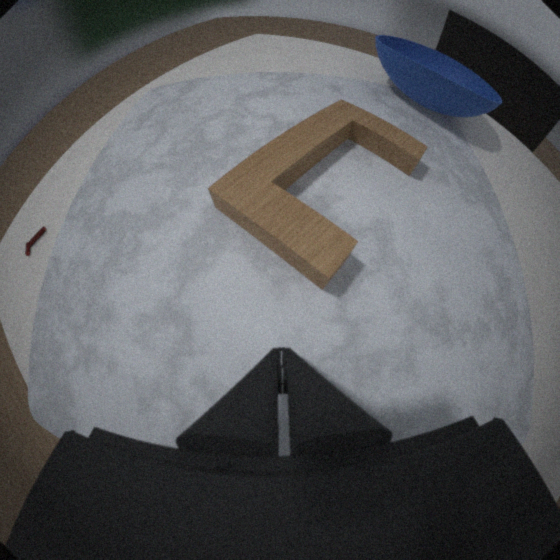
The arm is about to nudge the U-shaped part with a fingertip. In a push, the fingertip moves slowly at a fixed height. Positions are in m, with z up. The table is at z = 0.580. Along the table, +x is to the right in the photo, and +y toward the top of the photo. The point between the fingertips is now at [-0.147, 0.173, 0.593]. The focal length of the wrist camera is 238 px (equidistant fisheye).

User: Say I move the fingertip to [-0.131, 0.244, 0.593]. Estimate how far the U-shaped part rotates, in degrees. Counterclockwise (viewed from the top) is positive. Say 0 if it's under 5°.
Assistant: 0

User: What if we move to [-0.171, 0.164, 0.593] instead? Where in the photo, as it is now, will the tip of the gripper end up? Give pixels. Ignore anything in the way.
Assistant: [231, 371]

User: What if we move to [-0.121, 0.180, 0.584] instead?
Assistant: [329, 341]

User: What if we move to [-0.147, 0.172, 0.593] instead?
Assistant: [281, 357]
